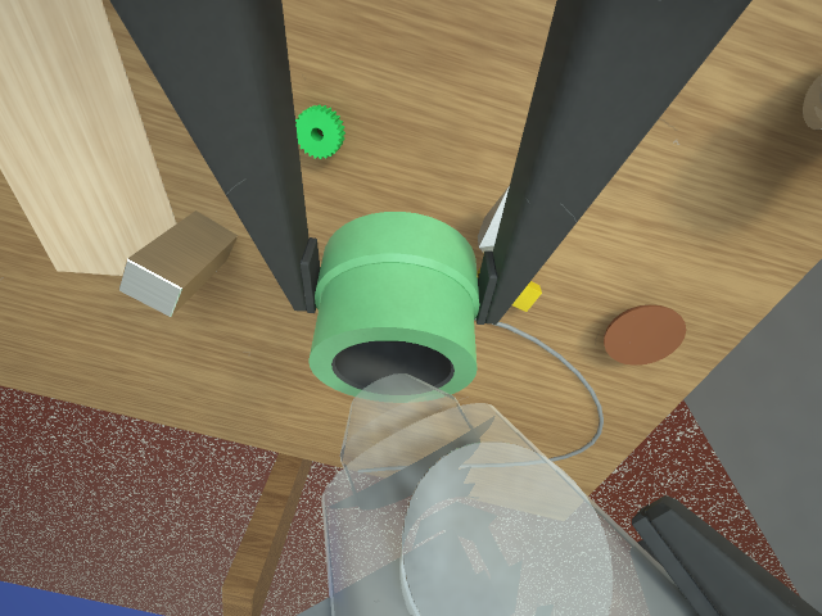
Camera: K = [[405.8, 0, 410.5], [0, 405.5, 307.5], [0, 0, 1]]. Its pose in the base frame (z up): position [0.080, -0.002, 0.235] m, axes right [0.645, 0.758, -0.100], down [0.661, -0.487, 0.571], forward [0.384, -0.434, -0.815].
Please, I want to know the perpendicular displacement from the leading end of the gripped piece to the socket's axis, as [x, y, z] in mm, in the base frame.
[2.4, -0.1, -0.8]
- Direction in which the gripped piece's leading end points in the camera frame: [-0.44, -0.71, 0.54]
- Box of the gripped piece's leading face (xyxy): [350, 373, 413, 414]
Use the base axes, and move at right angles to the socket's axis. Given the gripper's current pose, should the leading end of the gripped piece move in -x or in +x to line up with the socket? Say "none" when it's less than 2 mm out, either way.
+x
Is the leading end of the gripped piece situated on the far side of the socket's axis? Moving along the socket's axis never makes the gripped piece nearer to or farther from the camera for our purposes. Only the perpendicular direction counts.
No
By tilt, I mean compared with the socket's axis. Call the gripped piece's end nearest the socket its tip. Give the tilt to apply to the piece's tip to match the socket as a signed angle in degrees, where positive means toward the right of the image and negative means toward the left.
+27.7°
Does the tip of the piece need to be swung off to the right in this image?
Yes.
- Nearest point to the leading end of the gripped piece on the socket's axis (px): (391, 398)
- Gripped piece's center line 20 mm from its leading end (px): (429, 489)
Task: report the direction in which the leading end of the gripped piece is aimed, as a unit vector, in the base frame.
[-0.55, -0.22, -0.81]
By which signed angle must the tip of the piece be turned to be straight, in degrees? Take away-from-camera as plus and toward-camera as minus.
-4.8°
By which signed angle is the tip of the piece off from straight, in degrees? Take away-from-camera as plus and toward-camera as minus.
+4.8°
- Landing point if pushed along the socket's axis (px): (385, 366)
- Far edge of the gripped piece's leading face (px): (383, 409)
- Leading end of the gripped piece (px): (383, 394)
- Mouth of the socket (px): (393, 371)
